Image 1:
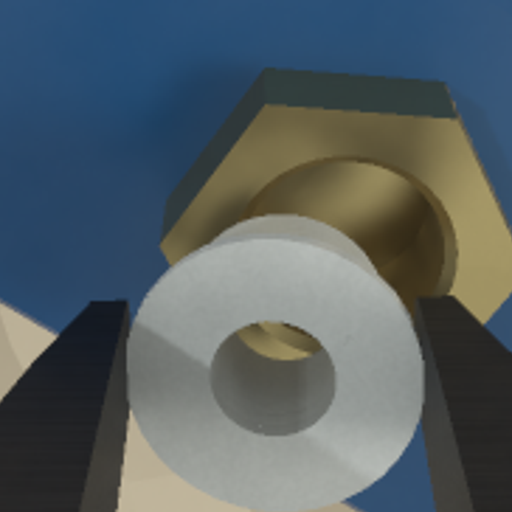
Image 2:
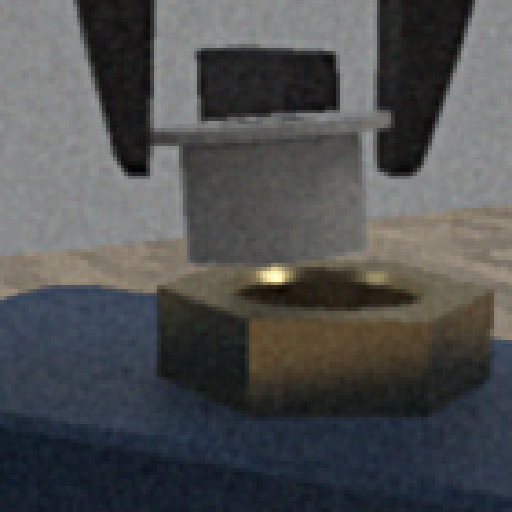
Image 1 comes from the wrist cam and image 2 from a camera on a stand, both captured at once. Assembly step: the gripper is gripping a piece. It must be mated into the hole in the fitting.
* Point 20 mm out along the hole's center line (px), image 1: [353, 338]
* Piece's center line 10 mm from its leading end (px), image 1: [279, 342]
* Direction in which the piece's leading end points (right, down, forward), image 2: [0.07, 1.00, 0.03]
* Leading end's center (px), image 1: [284, 308]
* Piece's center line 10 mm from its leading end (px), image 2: [273, 186]
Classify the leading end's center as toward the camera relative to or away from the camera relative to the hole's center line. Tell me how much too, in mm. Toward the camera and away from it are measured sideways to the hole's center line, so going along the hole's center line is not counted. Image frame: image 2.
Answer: 5.3 mm toward
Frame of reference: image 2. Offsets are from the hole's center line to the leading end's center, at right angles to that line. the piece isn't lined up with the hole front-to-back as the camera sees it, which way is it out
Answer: forward, toward the camera
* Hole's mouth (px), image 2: [327, 287]
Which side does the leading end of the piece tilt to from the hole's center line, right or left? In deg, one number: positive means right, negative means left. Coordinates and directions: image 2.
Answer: +6.0
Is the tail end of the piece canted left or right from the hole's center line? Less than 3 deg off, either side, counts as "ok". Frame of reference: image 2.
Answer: Left
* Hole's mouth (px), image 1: [344, 259]
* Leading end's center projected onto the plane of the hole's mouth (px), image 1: [284, 285]
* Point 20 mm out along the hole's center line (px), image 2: [331, 157]
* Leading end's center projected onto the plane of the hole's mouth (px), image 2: [277, 293]
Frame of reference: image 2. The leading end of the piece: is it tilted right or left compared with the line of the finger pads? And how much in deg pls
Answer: 5.1 deg right
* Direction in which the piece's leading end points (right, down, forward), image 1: [0.10, -0.26, 0.96]
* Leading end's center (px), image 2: [278, 253]
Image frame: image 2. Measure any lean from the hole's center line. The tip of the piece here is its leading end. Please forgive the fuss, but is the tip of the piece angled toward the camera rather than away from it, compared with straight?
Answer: Yes
